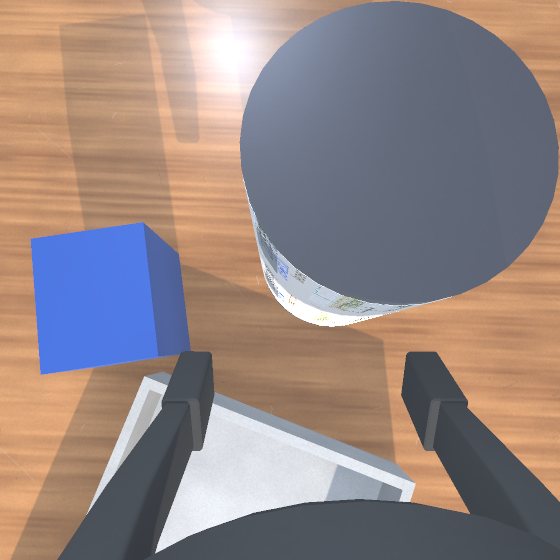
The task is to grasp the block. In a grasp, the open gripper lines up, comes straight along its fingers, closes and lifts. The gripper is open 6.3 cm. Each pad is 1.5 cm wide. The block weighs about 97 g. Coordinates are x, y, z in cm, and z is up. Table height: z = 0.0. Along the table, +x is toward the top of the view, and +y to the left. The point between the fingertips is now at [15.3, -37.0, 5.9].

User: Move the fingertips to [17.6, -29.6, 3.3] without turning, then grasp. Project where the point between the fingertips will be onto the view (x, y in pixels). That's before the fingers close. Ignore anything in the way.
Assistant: [116, 310]

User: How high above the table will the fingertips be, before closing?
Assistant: 3.3 cm

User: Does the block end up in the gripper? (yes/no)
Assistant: yes

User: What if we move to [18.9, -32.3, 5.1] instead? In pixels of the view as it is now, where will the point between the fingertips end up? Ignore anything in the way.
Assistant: [173, 271]

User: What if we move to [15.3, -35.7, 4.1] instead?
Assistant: [269, 371]

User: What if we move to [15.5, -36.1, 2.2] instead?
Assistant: [279, 364]
